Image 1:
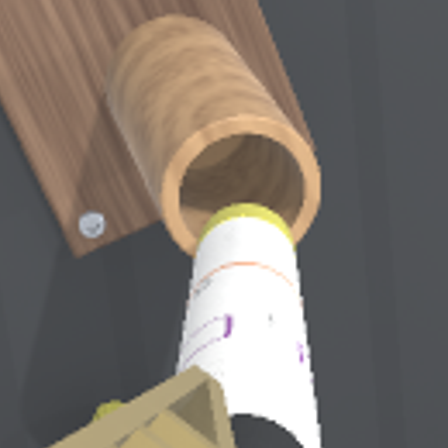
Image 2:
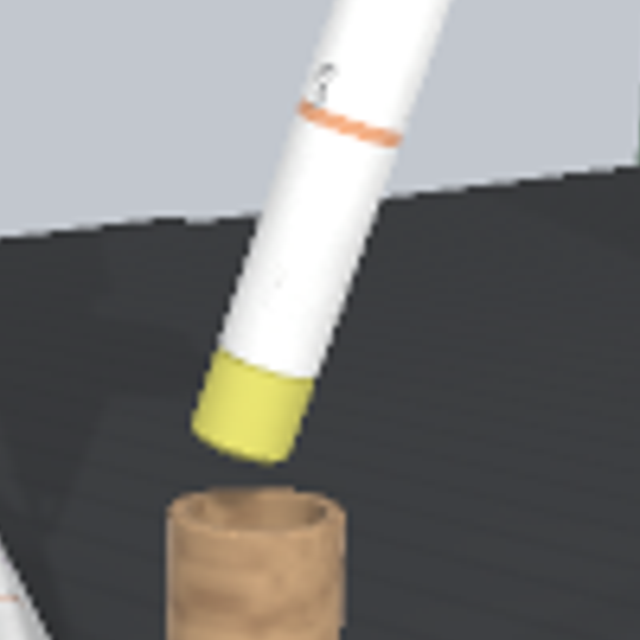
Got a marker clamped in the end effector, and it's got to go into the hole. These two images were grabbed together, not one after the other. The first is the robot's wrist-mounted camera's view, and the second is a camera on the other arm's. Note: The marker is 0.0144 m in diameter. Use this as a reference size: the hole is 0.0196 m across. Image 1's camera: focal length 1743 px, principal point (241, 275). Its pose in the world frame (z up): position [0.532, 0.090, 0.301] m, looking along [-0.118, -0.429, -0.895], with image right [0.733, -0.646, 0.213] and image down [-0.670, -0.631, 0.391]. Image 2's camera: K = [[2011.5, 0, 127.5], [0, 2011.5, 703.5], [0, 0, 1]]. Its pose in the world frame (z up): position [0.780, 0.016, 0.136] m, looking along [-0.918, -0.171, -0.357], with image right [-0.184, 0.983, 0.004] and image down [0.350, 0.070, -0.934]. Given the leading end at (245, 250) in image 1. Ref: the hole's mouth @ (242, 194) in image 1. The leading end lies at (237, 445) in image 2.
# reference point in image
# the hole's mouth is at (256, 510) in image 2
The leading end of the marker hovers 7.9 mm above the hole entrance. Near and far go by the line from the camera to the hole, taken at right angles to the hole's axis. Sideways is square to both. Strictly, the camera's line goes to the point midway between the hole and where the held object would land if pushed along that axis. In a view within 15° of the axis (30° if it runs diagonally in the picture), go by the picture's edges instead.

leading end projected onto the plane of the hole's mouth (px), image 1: (234, 230)
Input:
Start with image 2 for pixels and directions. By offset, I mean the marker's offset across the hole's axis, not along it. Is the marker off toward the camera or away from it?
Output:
away
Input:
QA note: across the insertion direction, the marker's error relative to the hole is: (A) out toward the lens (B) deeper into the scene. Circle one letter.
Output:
B
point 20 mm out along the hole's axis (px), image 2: (260, 367)
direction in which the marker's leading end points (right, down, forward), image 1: [0.01, -0.20, 0.98]
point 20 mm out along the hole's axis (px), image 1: (272, 244)
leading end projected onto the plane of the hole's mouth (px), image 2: (236, 500)
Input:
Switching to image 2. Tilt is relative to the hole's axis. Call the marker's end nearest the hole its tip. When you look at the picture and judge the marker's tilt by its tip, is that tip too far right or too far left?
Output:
The tip is too far left.
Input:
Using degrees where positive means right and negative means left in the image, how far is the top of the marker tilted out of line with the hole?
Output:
17°
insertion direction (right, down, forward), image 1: [-0.21, -0.39, 0.90]
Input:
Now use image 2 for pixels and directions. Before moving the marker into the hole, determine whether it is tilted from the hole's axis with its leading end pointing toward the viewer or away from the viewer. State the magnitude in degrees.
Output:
1 degree away
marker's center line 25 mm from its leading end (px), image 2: (296, 275)
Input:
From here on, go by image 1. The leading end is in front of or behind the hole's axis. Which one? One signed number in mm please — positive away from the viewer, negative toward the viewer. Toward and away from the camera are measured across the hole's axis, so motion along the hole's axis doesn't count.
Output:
4.5
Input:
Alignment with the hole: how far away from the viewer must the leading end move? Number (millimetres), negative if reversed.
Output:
-4.5
